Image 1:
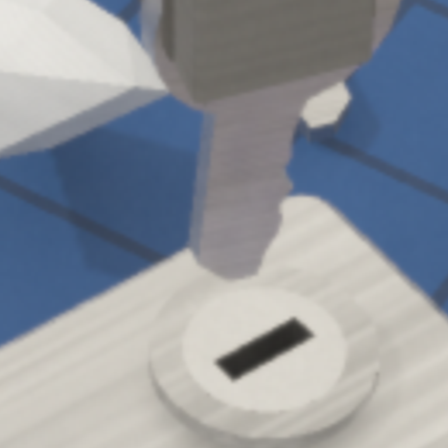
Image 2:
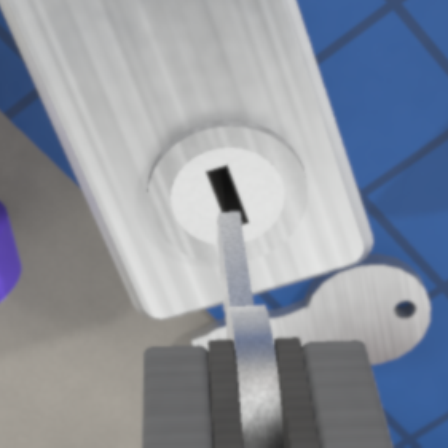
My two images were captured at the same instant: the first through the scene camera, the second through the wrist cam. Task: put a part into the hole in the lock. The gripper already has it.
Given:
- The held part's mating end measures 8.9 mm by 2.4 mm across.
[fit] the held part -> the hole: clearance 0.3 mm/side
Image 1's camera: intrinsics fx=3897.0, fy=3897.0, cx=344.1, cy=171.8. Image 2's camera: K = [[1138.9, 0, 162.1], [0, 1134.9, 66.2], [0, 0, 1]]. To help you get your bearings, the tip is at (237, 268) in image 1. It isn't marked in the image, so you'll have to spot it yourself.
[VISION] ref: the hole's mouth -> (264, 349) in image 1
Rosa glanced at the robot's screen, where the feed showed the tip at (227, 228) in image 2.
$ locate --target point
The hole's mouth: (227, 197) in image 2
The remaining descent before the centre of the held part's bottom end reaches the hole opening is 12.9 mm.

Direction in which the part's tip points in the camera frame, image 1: [-0.11, 0.71, 0.70]
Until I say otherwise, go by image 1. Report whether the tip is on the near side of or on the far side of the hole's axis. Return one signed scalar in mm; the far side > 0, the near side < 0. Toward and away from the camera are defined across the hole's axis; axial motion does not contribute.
-2.2
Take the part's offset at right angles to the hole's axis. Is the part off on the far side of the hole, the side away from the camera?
No
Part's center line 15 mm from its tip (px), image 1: (253, 147)
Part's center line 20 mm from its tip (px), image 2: (242, 342)
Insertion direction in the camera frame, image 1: [-0.07, 0.69, 0.72]
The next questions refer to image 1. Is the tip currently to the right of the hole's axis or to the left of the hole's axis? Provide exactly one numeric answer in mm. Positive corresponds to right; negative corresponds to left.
-3.0
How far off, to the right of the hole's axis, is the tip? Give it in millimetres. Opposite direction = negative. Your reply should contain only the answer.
-3.0
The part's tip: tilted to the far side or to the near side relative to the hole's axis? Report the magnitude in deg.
2 deg to the near side
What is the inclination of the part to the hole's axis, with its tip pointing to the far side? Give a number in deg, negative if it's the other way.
-2
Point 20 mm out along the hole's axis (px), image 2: (239, 288)
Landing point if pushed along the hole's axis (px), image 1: (230, 364)
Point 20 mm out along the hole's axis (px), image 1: (277, 198)
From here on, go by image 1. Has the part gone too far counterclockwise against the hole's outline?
No
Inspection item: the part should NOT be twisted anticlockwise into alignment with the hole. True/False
False
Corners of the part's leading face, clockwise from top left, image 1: (218, 262), (247, 256), (256, 275), (228, 281)
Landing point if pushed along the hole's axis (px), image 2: (221, 173)
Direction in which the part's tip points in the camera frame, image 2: [-0.03, -0.46, 0.89]
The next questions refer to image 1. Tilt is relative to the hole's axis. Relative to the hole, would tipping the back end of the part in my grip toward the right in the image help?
No
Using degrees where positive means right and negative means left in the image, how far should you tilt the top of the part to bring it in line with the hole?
-2°
